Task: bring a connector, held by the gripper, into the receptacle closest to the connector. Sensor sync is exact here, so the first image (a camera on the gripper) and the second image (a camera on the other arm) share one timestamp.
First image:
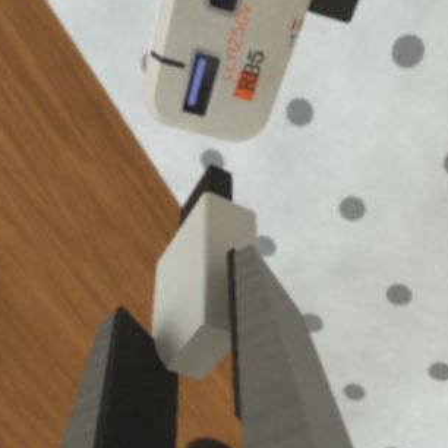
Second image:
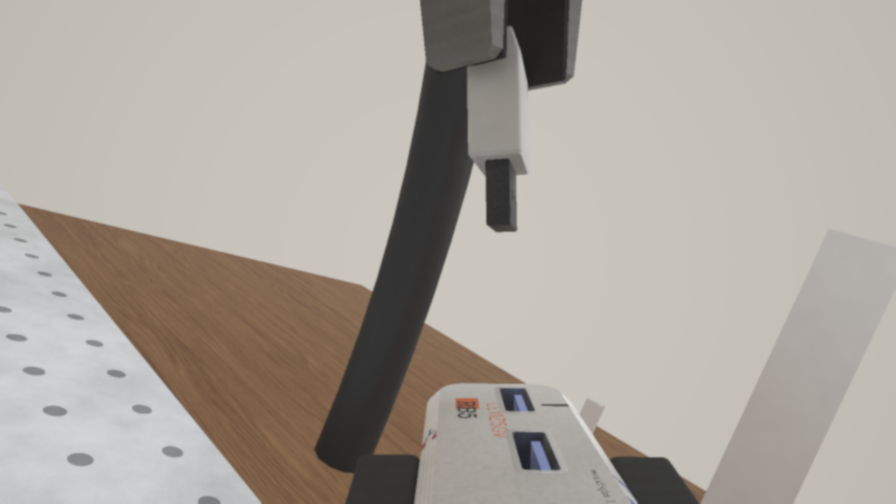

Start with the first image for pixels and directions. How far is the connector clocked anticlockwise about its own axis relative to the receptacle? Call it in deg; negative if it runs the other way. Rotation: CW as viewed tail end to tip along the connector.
-13
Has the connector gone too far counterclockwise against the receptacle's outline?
No
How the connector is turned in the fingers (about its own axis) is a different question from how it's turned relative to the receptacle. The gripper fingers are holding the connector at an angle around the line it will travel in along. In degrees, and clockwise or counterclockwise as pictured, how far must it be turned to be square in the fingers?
30 degrees, clockwise
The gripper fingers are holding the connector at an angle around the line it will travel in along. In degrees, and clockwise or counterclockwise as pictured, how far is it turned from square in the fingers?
30 degrees, counterclockwise
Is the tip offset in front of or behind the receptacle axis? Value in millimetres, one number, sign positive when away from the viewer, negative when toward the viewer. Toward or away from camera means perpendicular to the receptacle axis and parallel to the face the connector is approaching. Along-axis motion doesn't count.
6.2
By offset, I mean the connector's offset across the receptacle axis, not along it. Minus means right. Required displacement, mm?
0.7 mm
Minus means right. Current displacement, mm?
-0.7 mm
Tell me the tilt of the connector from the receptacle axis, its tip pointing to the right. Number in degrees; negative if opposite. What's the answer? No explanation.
1
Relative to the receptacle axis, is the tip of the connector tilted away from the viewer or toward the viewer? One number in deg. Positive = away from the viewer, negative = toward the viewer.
-8
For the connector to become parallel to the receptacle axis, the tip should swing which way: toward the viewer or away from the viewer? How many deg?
away, 8 degrees
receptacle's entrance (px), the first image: [200, 85]
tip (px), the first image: [205, 192]
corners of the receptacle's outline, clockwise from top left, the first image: [196, 51], [221, 58], [204, 117], [181, 111]
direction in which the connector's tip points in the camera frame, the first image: [0.02, -0.80, 0.60]
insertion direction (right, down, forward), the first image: [0.00, -0.71, 0.71]
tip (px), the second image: [502, 228]
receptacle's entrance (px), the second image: [516, 399]
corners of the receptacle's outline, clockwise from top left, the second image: [499, 388], [525, 388], [535, 411], [505, 411]
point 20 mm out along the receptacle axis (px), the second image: [517, 290]
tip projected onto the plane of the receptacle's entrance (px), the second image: [500, 389]
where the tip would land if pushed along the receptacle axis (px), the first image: [204, 114]
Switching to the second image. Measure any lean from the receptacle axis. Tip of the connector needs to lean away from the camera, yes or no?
Yes
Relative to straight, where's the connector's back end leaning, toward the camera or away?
It's leaning away from the camera.
